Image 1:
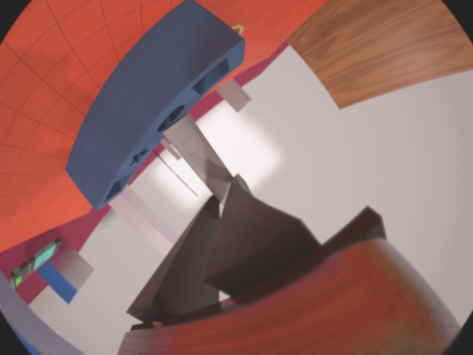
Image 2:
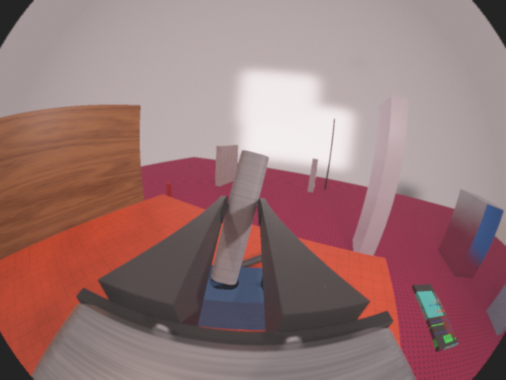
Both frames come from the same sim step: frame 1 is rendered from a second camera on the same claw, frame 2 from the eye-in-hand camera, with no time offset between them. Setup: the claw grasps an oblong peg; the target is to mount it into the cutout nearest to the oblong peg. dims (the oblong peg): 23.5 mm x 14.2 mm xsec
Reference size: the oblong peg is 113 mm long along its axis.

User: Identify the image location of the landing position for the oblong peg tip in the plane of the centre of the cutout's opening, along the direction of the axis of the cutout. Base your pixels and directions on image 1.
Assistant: (171, 118)

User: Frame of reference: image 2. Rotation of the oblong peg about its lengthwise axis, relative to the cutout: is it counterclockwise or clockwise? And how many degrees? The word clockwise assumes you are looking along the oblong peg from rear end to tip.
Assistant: 1.4° clockwise

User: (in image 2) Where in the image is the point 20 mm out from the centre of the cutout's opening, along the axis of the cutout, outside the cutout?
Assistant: (223, 267)

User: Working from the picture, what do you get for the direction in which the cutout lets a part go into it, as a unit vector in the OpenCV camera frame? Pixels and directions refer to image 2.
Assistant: [-0.07, 0.95, 0.31]

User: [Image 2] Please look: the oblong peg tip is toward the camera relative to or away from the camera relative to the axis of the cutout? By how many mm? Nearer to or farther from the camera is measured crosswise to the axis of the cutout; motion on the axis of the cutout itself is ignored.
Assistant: 0.1 mm away

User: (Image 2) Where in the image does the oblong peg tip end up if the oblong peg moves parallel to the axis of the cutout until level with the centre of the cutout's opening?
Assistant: (224, 282)

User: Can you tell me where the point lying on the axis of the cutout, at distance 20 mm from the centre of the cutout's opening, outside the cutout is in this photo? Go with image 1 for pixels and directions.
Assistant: (189, 138)

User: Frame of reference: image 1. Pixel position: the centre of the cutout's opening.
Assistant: (170, 118)

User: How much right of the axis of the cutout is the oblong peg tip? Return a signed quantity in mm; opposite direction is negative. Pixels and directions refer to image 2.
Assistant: -0.4

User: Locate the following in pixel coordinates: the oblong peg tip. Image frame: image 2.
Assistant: (223, 279)

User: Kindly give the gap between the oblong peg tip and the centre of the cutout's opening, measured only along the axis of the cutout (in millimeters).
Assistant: 4.4

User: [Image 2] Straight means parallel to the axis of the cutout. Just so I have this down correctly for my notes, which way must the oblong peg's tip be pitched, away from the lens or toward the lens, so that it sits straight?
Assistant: Away

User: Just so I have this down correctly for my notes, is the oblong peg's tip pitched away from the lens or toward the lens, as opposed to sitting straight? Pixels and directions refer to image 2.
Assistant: Toward

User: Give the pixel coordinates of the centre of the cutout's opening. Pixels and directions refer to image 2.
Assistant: (224, 282)

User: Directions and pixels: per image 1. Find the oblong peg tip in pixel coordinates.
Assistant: (175, 122)

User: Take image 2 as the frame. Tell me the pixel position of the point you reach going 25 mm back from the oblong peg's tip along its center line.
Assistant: (229, 255)

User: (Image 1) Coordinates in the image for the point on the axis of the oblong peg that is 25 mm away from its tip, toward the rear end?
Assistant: (195, 149)
